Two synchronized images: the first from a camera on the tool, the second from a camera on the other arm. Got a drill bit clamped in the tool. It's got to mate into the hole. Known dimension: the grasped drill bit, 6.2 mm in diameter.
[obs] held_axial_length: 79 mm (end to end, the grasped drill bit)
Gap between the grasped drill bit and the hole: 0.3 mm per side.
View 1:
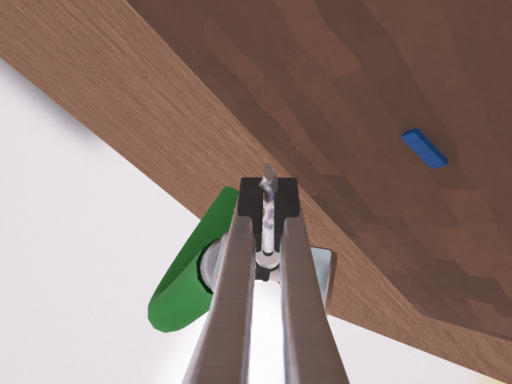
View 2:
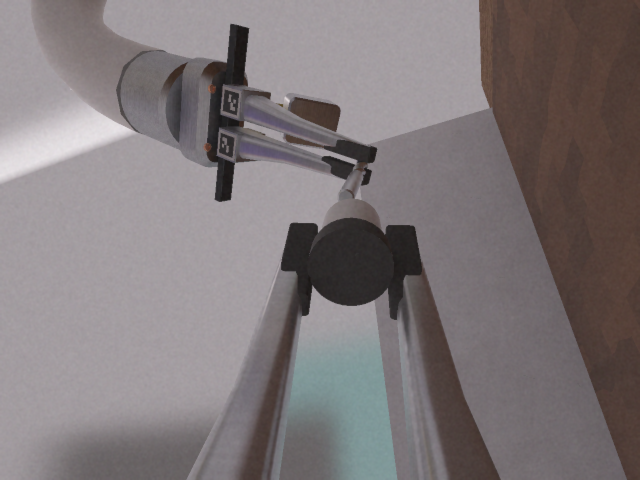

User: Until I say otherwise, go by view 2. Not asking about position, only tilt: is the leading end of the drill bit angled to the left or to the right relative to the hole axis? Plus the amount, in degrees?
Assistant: Left, 6°
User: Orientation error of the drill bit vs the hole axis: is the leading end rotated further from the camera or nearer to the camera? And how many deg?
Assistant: Nearer, 1°
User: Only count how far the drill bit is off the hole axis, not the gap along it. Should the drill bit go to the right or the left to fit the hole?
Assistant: It should go to the right.
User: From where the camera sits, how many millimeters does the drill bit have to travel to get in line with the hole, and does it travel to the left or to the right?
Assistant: 2 mm, to the right
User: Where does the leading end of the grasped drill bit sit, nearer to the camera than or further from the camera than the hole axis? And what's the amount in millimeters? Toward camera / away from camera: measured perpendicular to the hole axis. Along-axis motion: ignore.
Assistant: Nearer, 1 mm
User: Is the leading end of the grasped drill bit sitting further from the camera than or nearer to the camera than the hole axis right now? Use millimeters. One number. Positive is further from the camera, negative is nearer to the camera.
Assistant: -1
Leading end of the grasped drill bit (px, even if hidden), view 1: (268, 247)
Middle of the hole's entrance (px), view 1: (268, 250)
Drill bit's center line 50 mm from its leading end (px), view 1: (268, 209)
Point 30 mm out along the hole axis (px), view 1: (268, 241)
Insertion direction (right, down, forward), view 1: [0.04, 0.34, 0.94]
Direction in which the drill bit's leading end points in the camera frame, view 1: [0.03, 0.44, 0.90]
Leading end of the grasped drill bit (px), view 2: (345, 197)
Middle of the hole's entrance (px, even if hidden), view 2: (351, 226)
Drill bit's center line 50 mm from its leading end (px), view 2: (359, 170)
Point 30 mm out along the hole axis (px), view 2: (352, 197)
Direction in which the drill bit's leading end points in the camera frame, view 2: [-0.19, 0.36, -0.92]
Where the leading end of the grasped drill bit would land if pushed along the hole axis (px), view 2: (343, 223)
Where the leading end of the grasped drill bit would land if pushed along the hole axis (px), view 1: (268, 255)
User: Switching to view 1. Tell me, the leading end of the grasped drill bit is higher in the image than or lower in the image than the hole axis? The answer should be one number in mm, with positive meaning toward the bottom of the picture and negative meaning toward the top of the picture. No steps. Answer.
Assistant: 3
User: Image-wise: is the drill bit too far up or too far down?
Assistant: Too far down
